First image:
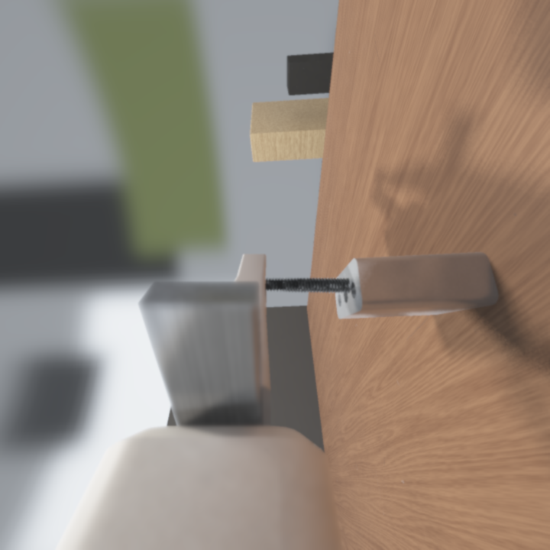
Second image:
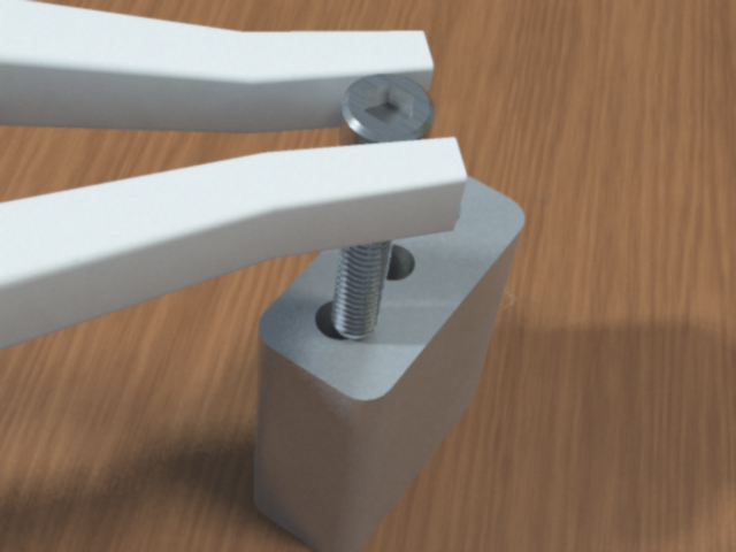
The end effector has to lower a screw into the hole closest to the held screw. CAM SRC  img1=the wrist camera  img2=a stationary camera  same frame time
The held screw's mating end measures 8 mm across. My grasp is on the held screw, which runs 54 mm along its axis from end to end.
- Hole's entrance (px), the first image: (353, 290)
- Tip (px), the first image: (349, 285)
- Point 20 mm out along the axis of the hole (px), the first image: (313, 292)
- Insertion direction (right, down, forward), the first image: [1.00, -0.05, -0.02]
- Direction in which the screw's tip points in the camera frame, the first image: [1.00, 0.01, 0.02]
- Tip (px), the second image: (354, 319)
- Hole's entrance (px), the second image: (339, 319)
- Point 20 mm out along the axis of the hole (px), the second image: (348, 245)
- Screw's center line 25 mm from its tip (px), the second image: (368, 232)
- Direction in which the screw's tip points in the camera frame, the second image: [-0.09, 0.56, 0.83]
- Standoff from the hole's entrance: 2 mm
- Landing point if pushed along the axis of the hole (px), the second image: (353, 325)
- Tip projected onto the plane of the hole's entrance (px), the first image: (352, 285)
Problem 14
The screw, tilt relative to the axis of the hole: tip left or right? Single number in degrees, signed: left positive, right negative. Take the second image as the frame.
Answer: 1
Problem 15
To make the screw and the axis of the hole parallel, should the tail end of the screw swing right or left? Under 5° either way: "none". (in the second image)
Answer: none
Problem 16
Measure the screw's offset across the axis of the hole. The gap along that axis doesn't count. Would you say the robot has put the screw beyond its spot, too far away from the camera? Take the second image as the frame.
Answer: No
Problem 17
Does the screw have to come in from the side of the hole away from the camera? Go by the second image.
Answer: No
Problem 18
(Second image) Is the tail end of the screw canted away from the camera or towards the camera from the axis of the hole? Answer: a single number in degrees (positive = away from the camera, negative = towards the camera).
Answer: -4
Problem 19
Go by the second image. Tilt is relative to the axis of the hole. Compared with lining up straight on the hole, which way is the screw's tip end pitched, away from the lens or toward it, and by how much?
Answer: Away from the lens, 4°
